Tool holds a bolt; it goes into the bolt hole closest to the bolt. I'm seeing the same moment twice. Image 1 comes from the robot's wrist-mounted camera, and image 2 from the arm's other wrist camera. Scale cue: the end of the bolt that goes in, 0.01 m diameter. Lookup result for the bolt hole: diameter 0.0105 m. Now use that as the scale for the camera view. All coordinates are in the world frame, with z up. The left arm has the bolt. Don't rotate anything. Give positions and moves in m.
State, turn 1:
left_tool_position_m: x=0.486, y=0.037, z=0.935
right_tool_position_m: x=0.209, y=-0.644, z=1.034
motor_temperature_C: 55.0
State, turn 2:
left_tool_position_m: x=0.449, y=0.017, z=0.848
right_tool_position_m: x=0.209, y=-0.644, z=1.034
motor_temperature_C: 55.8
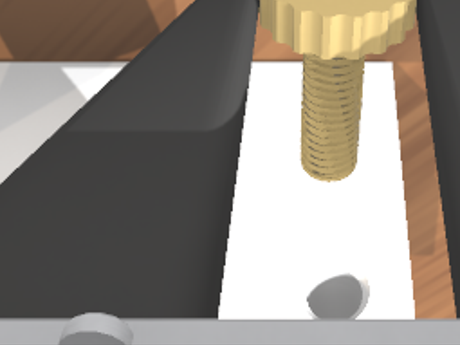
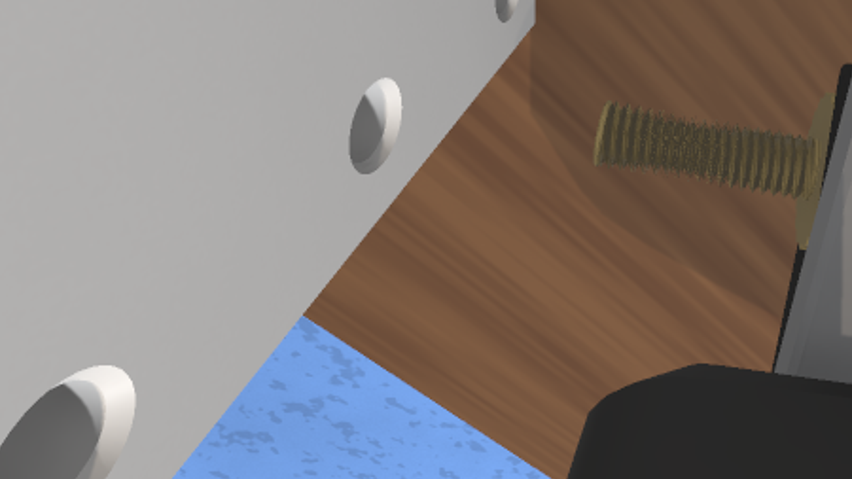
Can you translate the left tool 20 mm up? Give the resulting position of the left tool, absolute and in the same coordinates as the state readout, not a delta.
x=0.449, y=0.017, z=0.868
